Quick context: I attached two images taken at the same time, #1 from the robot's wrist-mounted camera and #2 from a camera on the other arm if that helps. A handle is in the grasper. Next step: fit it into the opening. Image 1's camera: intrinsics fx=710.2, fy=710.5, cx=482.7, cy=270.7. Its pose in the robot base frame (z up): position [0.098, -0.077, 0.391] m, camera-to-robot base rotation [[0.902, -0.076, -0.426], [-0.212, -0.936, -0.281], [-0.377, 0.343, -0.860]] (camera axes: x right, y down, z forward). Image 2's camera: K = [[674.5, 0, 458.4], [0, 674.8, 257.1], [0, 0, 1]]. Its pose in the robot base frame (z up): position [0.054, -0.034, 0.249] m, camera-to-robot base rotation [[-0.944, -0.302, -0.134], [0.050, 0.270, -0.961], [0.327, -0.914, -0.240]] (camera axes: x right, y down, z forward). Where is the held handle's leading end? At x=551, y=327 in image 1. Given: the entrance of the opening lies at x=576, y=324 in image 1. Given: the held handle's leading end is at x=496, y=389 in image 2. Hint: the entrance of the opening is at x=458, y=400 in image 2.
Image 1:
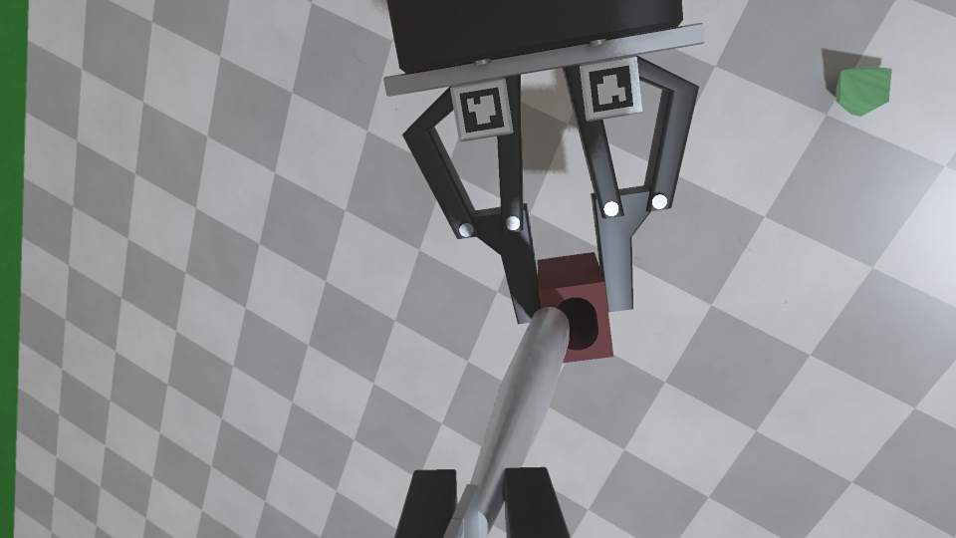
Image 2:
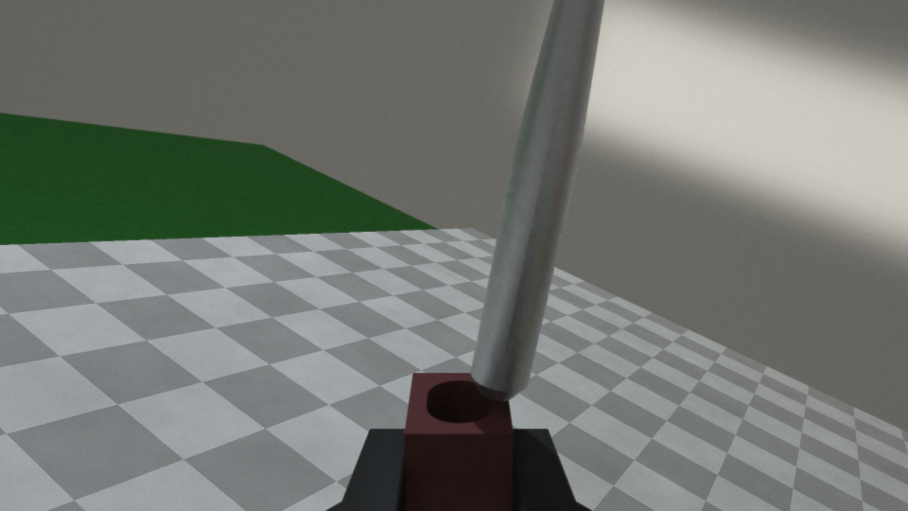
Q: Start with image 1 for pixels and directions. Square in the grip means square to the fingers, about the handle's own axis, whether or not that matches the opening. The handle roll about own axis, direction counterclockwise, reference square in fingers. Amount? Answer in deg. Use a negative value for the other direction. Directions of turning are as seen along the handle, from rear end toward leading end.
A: 0
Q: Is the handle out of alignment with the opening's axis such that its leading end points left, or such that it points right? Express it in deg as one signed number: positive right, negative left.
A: +10
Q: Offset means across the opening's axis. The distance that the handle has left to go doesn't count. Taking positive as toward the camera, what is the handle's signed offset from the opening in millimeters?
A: +1.3 mm
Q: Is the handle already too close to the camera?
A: Yes
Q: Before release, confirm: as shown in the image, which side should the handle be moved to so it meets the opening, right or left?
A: Right
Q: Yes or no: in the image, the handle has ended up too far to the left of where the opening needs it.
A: Yes
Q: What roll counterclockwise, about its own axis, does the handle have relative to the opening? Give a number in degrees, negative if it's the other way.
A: -8
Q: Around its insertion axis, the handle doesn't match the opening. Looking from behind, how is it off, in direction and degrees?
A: Clockwise by 8°
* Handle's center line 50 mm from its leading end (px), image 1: x=523, y=398
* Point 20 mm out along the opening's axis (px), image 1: x=580, y=347
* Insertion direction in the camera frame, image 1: [0.07, -0.28, 0.96]
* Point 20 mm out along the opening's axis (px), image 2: x=458, y=313
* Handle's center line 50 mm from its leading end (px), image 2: x=546, y=154
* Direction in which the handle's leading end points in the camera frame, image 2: [-0.17, 0.94, 0.29]
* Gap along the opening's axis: 3.5 mm
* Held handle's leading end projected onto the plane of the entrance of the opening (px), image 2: x=496, y=403
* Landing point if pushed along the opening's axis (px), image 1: x=551, y=323
